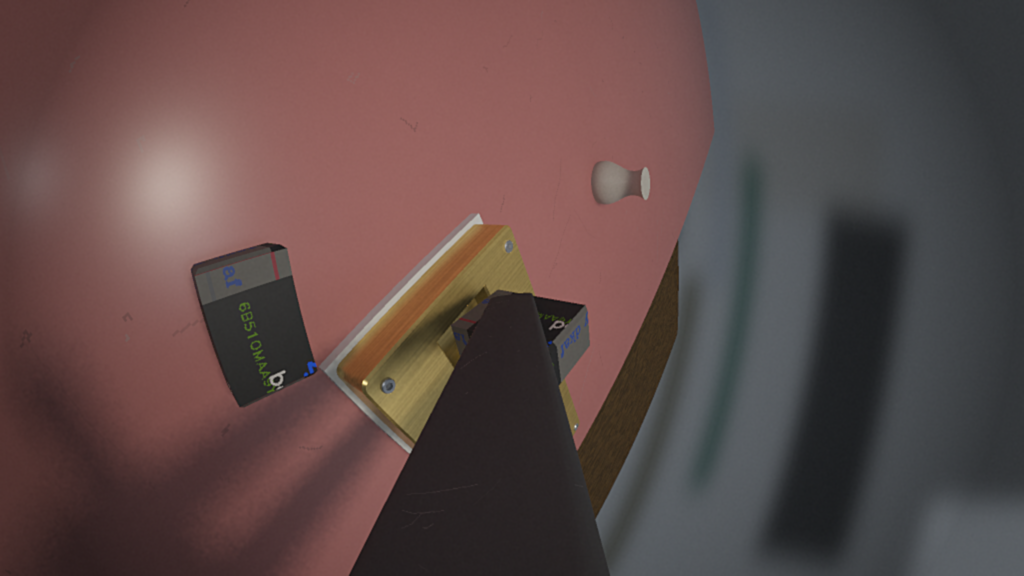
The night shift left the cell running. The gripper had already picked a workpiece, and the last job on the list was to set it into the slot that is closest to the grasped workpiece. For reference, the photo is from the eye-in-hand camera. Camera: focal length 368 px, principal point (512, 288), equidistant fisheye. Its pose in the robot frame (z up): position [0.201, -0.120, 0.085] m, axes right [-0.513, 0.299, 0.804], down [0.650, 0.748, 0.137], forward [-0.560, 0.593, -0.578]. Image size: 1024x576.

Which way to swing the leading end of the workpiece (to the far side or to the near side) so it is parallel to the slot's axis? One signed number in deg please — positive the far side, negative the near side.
0
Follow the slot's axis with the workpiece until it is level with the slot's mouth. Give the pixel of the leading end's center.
(467, 322)
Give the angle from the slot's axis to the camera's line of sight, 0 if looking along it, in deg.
50°
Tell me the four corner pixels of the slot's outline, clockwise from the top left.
(485, 287), (501, 322), (460, 375), (438, 342)
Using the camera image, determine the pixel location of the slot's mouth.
(472, 331)
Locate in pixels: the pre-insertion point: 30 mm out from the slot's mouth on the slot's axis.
(565, 356)
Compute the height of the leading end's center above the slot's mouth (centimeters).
0.39 cm
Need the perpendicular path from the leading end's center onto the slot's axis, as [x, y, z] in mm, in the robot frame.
[-0.1, 4.0, 0.0]
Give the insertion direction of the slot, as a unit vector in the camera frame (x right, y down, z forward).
[-0.80, -0.14, 0.58]
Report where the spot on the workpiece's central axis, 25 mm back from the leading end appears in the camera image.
(557, 345)
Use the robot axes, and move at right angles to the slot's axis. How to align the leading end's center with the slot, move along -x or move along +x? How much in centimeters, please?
-x, 0.01 cm
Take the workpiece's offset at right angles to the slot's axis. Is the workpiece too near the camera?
Yes
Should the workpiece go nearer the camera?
No
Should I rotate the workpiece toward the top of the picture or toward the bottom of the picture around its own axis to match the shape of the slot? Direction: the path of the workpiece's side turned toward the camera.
down
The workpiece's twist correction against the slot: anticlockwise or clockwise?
The twist correction is anticlockwise.
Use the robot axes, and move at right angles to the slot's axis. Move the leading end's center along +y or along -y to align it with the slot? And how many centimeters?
+y, 0.40 cm
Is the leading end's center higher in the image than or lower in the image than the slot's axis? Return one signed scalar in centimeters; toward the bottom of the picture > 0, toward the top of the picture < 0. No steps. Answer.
-0.21
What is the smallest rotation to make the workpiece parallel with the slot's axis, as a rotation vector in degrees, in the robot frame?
[0, 0, 0]
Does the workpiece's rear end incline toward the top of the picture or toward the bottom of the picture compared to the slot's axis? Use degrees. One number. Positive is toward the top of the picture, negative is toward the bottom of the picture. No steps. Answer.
0
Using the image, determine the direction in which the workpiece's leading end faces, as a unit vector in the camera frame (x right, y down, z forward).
[-0.80, -0.14, 0.58]
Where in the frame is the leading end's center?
(477, 324)
